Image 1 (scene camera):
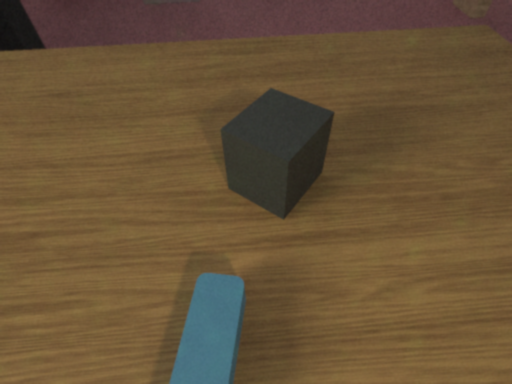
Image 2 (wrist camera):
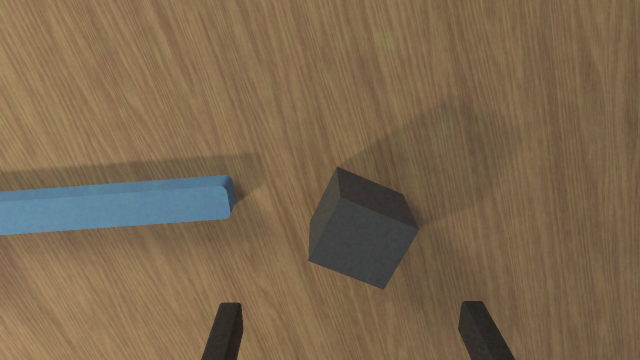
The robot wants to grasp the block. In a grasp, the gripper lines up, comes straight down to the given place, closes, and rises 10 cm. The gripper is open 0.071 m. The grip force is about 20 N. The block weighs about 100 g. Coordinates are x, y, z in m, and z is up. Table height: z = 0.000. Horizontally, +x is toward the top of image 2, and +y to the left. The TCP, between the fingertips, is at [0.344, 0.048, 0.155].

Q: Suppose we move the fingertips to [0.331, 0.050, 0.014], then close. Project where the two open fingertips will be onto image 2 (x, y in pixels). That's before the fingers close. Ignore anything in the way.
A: [276, 188] and [386, 187]

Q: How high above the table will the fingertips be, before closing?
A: 0.014 m

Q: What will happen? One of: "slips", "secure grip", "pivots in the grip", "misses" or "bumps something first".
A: bumps something first

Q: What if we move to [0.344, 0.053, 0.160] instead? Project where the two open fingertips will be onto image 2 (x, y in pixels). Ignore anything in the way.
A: [225, 327] and [449, 325]

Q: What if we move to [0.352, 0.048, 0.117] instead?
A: [257, 237] and [432, 236]

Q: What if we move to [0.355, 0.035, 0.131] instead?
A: [286, 250] and [478, 249]
